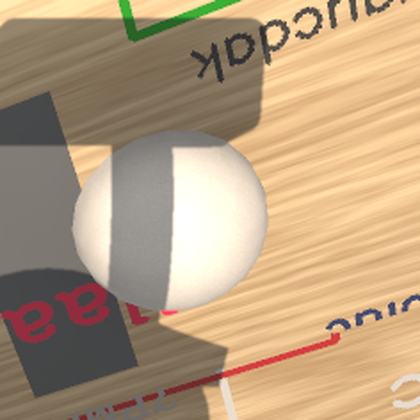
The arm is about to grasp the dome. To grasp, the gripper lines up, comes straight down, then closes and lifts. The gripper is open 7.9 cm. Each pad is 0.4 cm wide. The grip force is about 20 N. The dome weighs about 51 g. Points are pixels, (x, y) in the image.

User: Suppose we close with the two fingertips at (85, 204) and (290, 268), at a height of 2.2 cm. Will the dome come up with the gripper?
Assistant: No.
